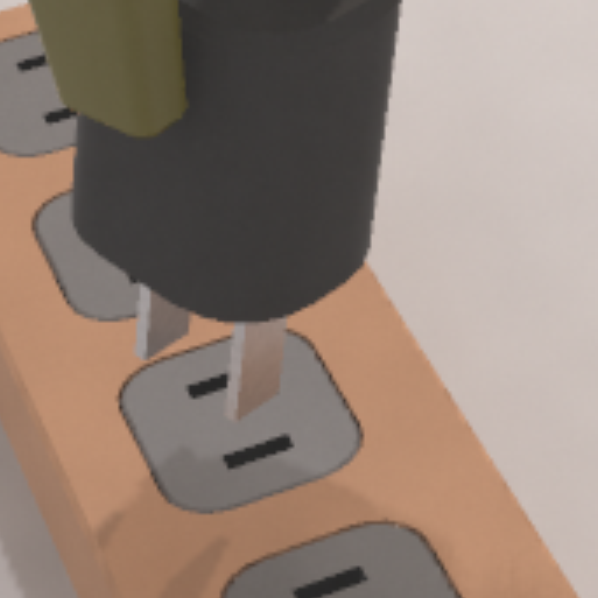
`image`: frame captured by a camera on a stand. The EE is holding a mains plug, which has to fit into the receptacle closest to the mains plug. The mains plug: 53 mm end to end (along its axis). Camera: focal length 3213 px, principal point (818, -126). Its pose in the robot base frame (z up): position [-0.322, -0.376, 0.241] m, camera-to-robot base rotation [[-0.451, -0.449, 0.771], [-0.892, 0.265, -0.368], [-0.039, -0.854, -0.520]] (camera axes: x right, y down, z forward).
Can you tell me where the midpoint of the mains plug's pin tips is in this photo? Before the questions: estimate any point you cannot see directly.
(206, 376)
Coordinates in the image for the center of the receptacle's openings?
(239, 416)
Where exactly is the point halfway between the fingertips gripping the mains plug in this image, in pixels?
(243, 35)
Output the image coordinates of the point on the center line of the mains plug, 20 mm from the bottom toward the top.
(220, 225)
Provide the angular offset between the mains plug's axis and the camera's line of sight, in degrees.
48
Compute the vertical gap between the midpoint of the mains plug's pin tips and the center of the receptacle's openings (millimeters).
10.3
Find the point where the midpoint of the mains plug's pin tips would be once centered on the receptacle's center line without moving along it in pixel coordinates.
(226, 341)
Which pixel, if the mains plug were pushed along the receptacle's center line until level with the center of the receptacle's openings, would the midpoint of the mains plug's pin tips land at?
(219, 452)
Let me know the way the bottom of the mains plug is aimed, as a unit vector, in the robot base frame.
[0.11, 0.18, -0.98]
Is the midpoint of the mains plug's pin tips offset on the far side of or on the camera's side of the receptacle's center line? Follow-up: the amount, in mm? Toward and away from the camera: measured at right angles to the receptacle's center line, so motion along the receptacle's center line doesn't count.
5.1 mm to the camera's side
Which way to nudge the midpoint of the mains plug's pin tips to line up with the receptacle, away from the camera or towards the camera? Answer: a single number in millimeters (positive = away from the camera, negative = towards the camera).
5.1
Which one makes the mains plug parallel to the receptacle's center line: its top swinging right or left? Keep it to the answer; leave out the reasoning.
left
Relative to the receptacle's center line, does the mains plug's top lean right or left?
right
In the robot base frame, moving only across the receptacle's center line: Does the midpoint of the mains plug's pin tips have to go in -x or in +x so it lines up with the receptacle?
+x
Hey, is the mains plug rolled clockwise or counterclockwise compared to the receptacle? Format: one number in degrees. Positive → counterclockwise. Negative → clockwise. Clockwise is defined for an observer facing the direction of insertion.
28
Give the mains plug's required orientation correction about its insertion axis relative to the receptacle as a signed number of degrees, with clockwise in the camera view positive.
28°
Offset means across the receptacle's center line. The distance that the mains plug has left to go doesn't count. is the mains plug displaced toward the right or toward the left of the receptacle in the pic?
toward the left
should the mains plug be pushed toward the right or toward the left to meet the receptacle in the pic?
toward the right
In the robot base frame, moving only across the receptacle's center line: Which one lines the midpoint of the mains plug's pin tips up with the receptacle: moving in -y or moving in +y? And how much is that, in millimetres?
3.6 mm -y
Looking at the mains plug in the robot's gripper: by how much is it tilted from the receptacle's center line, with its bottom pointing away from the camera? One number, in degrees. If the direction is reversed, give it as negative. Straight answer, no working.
4
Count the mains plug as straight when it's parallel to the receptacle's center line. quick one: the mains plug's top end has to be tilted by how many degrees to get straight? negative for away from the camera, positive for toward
-4°
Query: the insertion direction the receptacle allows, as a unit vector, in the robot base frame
[0.00, 0.00, -1.00]
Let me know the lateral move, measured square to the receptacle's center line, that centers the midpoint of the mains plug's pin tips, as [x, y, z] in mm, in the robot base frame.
[4.4, -3.6, 0.0]
